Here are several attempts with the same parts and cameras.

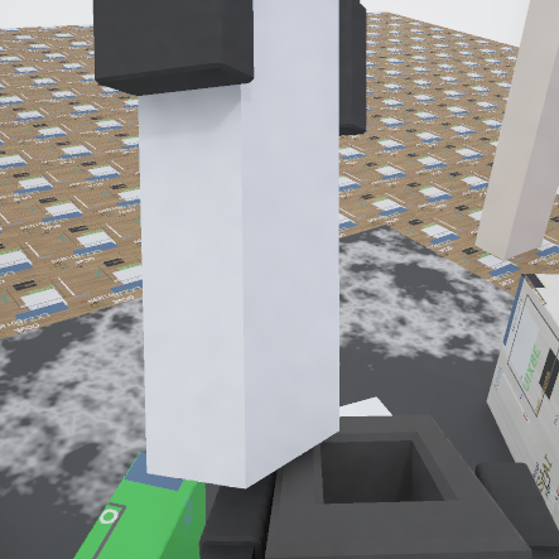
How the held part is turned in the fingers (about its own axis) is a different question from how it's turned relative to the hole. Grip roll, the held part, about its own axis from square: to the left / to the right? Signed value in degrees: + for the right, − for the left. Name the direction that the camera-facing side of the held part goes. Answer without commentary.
-1
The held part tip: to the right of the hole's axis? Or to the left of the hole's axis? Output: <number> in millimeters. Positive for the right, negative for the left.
-21
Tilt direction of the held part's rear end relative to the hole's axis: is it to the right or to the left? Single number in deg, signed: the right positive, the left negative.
1
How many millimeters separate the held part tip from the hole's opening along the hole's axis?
3 mm

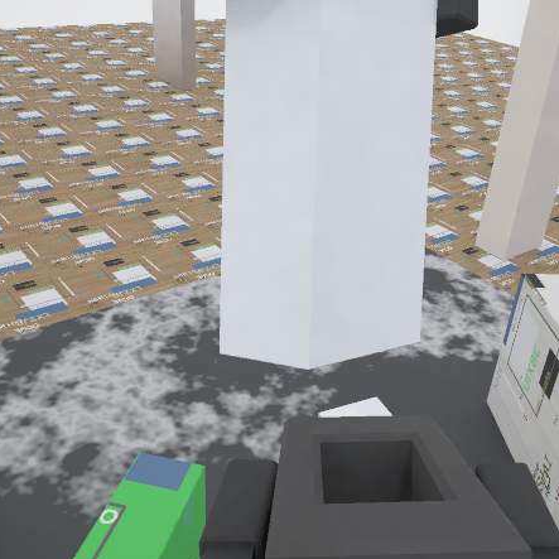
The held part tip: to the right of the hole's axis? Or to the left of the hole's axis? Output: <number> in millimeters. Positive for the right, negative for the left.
-8
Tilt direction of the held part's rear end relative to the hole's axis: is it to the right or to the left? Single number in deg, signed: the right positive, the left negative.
3
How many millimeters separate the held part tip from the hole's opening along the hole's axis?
20 mm

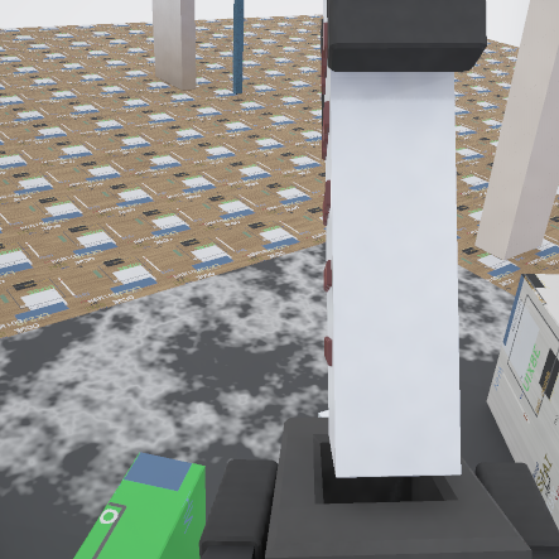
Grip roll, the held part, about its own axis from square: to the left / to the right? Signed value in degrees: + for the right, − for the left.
0
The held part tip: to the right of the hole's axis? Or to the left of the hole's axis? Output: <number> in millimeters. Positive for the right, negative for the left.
2
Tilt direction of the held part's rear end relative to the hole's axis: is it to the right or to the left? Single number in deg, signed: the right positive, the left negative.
0
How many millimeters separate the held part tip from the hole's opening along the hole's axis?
3 mm

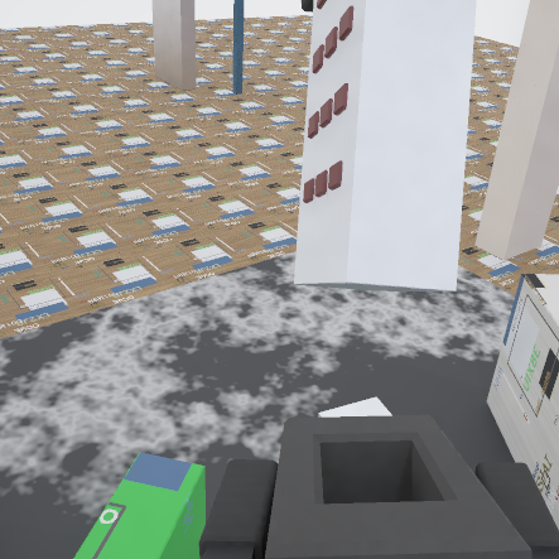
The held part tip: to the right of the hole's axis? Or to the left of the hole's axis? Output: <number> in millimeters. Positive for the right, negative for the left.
-1
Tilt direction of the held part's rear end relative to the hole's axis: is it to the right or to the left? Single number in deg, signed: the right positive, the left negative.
5
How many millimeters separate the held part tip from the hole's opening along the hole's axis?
30 mm

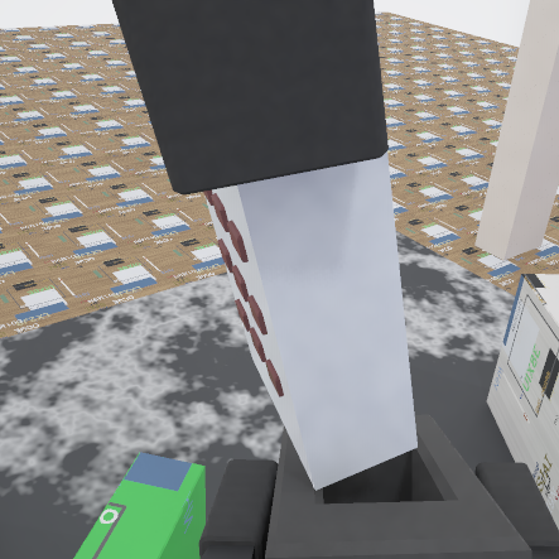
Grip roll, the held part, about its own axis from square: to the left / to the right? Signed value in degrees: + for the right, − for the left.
15
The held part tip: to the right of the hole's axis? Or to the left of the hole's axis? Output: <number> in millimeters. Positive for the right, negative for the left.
-8
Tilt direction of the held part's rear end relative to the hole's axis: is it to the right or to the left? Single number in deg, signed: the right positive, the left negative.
-7
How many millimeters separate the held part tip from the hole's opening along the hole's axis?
11 mm
